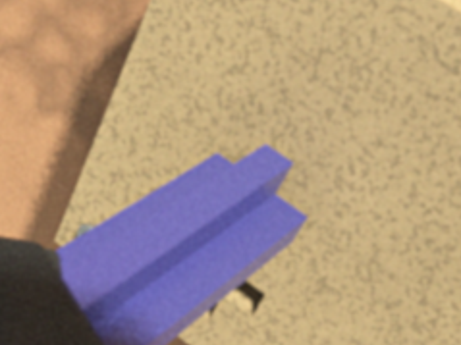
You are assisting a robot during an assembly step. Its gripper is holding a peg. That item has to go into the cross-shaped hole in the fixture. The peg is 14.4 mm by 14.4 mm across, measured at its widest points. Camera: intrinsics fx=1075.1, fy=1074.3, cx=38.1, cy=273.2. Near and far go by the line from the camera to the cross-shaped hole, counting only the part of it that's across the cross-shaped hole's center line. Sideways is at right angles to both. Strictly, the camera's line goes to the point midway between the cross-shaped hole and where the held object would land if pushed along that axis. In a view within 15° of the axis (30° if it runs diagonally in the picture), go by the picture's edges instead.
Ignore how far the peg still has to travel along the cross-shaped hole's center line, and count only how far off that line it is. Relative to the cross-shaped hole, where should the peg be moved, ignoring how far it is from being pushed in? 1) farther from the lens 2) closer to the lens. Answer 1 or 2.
1

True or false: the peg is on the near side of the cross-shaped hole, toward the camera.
True

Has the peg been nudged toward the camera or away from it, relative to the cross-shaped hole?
Toward it

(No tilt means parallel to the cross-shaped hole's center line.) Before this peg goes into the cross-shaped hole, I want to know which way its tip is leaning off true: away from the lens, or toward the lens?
Away from the lens

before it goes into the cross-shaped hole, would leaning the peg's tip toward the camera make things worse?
no

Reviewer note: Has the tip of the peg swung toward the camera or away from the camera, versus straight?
The tip has swung 2° away from the camera.

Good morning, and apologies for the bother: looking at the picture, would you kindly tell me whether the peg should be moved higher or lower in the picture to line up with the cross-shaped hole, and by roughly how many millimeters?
Lower, by 5.0 mm

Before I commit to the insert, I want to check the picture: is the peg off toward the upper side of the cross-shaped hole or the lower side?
It's off toward the upper side in the picture.

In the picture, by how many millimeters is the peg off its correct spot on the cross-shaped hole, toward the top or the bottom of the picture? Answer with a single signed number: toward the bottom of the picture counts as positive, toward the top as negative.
-5.0 mm
